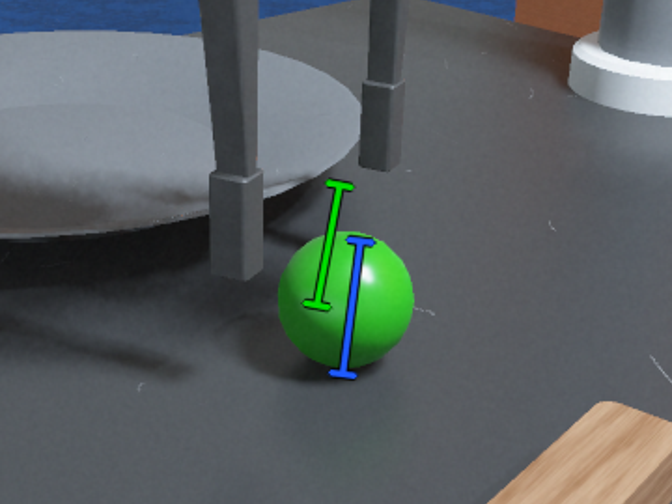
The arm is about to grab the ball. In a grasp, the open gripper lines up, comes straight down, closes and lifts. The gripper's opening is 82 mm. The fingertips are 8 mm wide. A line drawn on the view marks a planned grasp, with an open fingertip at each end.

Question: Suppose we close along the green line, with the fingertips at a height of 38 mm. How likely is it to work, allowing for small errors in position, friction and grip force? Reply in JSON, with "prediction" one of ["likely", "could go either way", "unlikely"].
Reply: {"prediction": "unlikely"}
